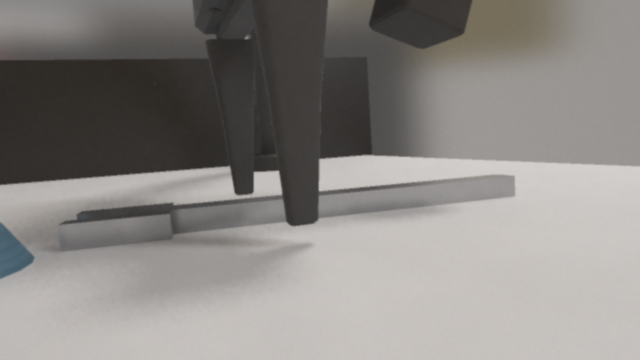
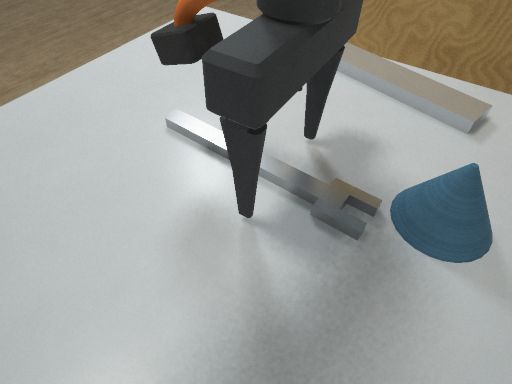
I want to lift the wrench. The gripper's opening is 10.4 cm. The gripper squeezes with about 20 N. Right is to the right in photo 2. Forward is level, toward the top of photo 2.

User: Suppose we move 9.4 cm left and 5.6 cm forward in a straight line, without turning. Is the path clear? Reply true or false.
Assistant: true
